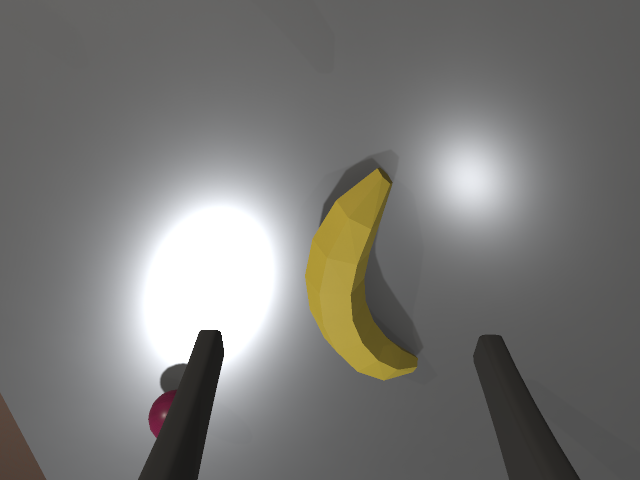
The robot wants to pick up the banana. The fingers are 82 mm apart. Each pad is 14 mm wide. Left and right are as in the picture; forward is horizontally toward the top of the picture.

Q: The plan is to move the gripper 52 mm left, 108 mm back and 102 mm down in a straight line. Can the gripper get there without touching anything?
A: No.
